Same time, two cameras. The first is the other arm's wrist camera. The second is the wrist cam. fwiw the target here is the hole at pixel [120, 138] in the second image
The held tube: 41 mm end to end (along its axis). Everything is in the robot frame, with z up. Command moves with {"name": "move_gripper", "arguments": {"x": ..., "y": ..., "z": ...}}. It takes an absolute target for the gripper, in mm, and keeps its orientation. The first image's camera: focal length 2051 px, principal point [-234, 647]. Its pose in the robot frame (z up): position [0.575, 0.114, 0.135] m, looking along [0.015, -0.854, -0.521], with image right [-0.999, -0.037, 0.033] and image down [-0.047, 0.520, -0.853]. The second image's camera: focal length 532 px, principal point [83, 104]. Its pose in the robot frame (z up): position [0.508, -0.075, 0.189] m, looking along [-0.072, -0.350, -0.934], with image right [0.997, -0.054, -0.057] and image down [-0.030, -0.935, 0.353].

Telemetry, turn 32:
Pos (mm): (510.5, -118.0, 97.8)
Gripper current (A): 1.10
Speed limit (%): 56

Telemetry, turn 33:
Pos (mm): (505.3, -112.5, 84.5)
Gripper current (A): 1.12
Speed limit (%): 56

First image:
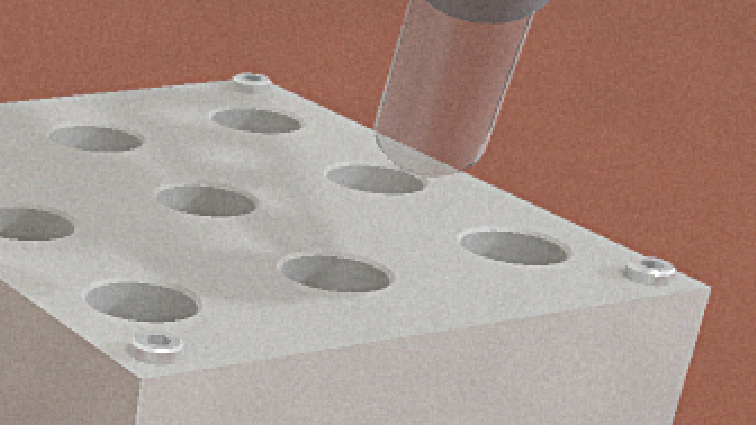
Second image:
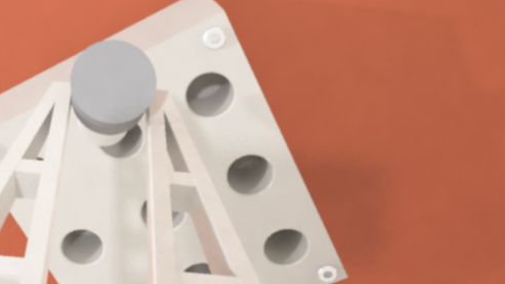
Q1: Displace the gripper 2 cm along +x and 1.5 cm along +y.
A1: {"name": "move_gripper", "arguments": {"x": 525.3, "y": -97.5, "z": 84.5}}
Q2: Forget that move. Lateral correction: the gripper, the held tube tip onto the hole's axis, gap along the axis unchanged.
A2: {"name": "move_gripper", "arguments": {"x": 509.3, "y": -127.7, "z": 84.5}}
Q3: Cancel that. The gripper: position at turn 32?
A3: (510.5, -118.0, 97.8)
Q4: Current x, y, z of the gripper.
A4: (505.3, -112.5, 84.5)
